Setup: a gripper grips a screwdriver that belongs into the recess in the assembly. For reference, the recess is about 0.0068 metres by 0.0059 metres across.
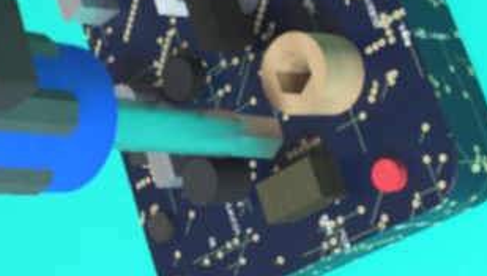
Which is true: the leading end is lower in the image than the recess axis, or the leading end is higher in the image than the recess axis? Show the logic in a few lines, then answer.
Leading end at (267, 137), recess at (293, 73)
Gap along the axis ≈ 3.3 mm
Pushed straight in, it lands at (282, 136)
Its miss has a component of 63.9 px down in the image
Scale that way ≈ 7.1 px/mm
Offset = 63.9 / 7.1 = 9.0 mm
Answer: Lower
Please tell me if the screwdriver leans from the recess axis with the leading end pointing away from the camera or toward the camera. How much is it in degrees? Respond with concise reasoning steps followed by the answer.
If it were straight, the screwdriver would be seen about 40° from end-on
It's seen about 36° from end-on
Its tail end leans 40 - 36 = 4° toward the camera, so its leading end points away from the camera
Answer: Away, 4 deg
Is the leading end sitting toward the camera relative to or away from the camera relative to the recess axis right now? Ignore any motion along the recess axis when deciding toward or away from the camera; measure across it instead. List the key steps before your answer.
Leading end at (267, 137), recess at (293, 73)
Gap along the axis ≈ 3.3 mm
Pushed straight in, it lands at (282, 136)
Its miss has a component of 9.7 px away from the camera
Scale that way ≈ 5.52 px/mm
Offset = 9.7 / 5.52 = 1.8 mm
Answer: Away
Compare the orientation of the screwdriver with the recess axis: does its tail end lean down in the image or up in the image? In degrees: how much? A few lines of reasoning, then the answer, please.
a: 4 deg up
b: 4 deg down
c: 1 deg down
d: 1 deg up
Leading end at (267, 137)
30 mm back along its center line: (121, 123)
If it were straight, that would be at (108, 138)
The difference has a component of 15.6 px up in the image
At about 8.2 px/mm, that's 15.6 / 8.2 = 1.9 mm
Its tail end leans asin(1.9 / 30) = 4° that way, so its leading end points down in the image
Answer: a
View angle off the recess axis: 39 deg
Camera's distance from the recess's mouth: 17.3 cm
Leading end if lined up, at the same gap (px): (277, 72)
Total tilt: 6 deg
